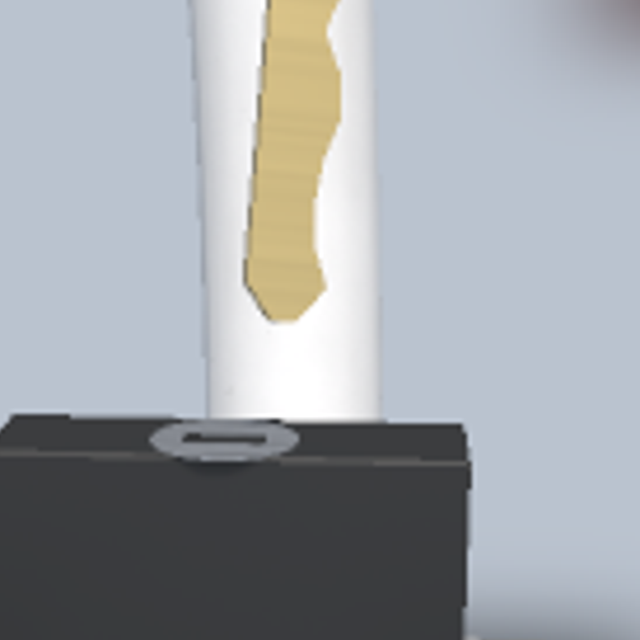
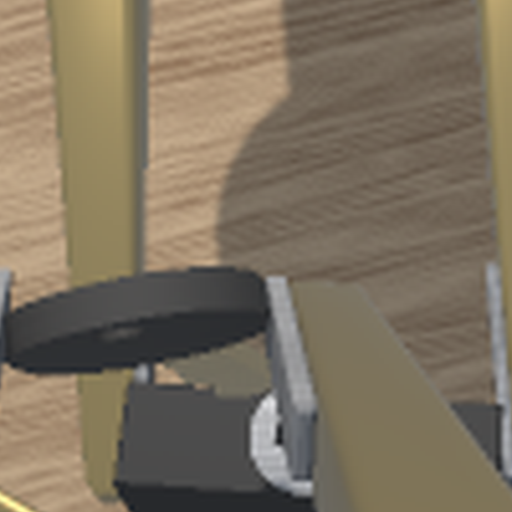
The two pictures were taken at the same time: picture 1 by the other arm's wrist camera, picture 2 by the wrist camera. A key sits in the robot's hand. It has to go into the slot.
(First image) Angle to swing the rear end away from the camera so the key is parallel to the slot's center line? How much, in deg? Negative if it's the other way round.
-13.9
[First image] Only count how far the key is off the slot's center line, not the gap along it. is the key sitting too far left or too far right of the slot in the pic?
too far right
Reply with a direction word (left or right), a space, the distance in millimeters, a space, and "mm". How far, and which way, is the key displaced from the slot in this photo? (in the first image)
right 5 mm
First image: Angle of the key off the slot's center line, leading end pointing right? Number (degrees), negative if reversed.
-5.0
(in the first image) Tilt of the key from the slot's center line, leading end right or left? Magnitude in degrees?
Left, 5.0°
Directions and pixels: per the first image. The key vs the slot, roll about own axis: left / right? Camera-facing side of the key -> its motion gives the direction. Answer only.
Right
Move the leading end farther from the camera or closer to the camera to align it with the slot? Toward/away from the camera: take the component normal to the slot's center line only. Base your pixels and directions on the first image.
Farther
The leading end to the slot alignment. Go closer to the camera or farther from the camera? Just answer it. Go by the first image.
Farther
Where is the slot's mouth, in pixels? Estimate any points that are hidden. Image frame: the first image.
(224, 439)
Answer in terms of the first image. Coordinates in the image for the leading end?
(281, 321)
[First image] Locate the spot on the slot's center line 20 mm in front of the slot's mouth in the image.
(223, 203)
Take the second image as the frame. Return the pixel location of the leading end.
(252, 383)
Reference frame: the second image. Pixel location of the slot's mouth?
(308, 436)
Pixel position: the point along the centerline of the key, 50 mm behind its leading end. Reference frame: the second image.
(116, 312)
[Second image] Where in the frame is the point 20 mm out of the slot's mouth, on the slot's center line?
(289, 370)
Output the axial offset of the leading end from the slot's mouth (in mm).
11 mm
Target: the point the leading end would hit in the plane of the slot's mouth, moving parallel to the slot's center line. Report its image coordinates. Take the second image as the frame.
(264, 417)
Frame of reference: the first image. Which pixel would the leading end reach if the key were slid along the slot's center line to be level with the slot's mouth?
(280, 446)
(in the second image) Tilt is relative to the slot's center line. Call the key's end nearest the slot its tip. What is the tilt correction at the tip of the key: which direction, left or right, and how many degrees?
Left, 8.8°
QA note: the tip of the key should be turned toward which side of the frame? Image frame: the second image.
Left
